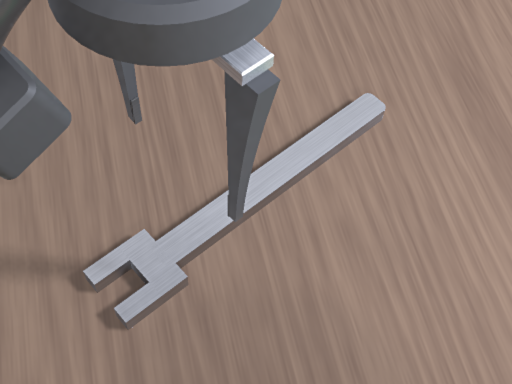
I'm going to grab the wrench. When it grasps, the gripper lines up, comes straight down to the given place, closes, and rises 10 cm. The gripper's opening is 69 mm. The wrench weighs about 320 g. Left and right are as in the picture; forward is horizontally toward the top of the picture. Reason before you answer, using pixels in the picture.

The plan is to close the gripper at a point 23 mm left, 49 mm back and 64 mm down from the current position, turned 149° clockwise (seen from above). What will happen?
Open fingertips: (76, 295) and (202, 334)
Their height above the table: 7 mm
Way in: clear.
The fingers overlap it by 3 mm from their tips.
Width at the pads: 13 mm
Once gripped, the pads press on it about 30° from head-on.
Weight: about 320 g
Center of mass: (241, 201), 89 mm horizontally from the middle of where it's gripped
That's more twist than the pads can resist.
Answer: It swings in the fingers, since they grip too far from its center of mass.
